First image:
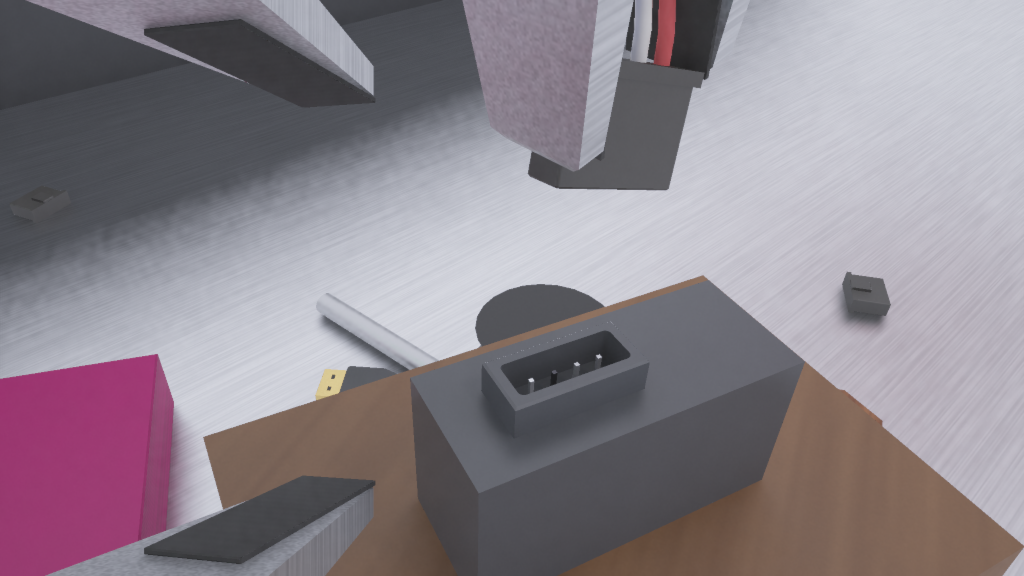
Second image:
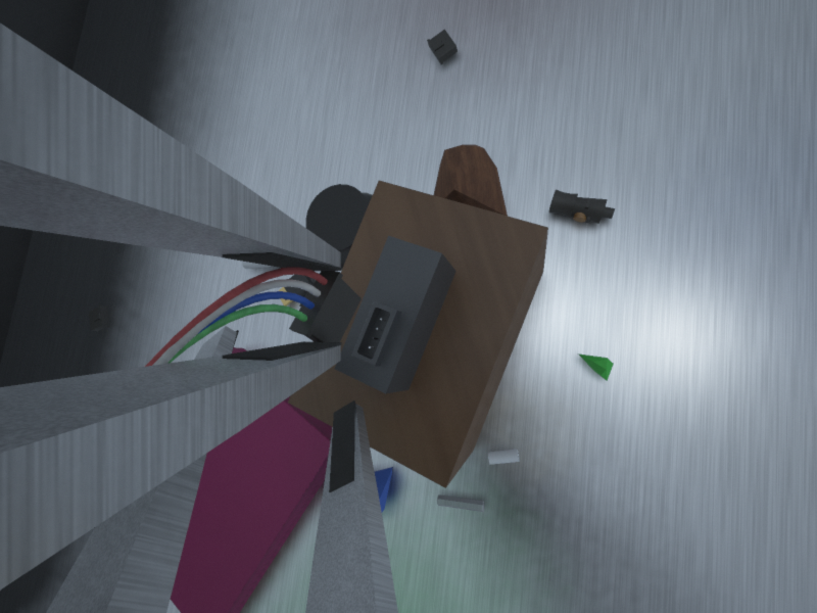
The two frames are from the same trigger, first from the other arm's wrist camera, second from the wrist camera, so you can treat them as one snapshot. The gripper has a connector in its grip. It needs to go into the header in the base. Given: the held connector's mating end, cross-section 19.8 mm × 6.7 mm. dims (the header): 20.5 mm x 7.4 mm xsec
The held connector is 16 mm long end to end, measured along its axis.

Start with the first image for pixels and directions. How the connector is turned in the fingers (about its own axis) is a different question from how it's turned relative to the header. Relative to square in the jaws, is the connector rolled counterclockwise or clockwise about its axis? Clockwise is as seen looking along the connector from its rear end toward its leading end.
clockwise
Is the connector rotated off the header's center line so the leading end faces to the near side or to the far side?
near side
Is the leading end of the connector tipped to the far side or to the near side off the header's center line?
near side
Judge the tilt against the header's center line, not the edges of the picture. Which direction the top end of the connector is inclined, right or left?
It is inclined to the right.
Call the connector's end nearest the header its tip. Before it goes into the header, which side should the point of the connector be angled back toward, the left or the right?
It should be angled back toward the right.
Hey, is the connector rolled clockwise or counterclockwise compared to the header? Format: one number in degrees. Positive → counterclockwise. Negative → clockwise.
5
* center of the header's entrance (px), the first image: (566, 361)
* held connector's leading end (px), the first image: (600, 183)
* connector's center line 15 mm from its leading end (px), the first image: (624, 66)
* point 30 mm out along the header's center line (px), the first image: (583, 197)
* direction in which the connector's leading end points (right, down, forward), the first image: [-0.16, 0.93, 0.34]
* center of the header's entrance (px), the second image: (373, 333)
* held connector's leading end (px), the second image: (341, 322)
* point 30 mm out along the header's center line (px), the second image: (340, 325)
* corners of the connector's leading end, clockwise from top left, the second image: (347, 294), (362, 298), (335, 352), (320, 346)
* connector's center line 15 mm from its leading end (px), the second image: (316, 301)
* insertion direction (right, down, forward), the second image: [0.30, 0.15, 0.94]
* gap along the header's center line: 32.6 mm
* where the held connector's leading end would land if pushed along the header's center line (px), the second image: (377, 331)
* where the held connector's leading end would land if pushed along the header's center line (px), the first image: (578, 364)
